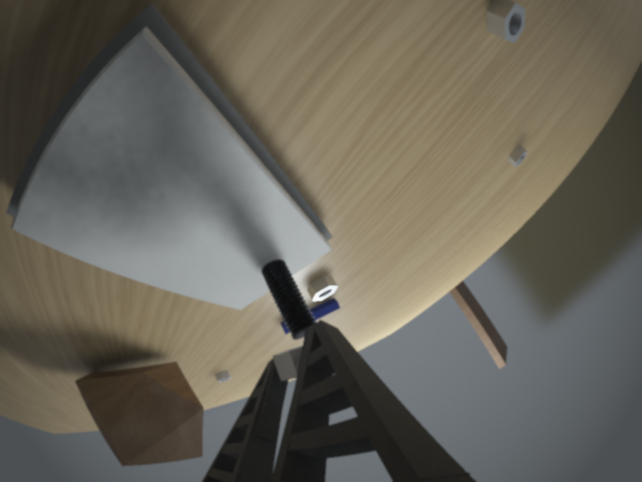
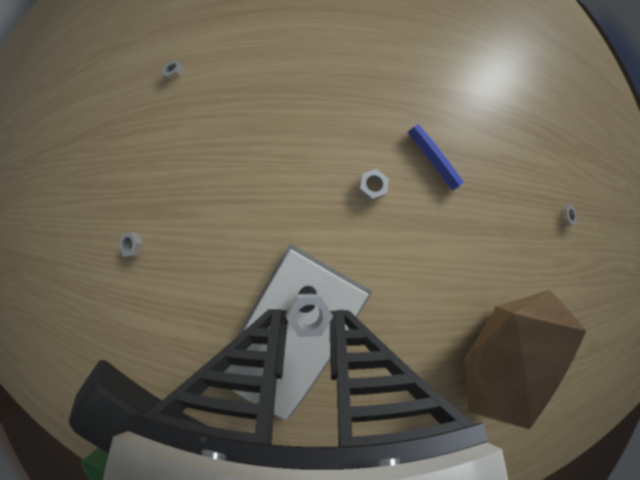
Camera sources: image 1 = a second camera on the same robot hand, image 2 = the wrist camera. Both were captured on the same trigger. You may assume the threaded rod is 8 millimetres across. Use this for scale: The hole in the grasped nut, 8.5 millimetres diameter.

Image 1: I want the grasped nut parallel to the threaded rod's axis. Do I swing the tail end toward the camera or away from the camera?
toward
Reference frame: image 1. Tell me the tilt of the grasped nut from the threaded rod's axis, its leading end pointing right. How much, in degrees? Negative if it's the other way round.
7
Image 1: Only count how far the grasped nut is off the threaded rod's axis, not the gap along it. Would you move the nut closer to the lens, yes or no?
No
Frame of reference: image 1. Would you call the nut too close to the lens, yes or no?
Yes
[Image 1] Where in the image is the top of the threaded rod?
(306, 333)
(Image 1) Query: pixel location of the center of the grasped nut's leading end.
(300, 346)
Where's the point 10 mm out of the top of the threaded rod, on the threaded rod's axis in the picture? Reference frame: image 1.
(324, 367)
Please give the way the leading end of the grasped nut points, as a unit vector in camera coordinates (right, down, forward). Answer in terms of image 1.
[-0.35, -0.86, 0.36]
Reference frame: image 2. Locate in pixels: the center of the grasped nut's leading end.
(306, 312)
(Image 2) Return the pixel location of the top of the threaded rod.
(305, 302)
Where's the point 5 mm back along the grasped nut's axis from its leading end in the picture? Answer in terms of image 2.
(309, 316)
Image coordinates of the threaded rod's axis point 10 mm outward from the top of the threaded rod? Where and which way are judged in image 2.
(303, 307)
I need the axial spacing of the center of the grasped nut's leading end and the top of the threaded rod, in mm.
2.6
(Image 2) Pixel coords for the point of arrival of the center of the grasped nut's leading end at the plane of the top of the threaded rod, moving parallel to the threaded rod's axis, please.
(307, 311)
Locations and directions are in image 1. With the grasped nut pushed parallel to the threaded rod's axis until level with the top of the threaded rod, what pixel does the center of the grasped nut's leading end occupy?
(295, 337)
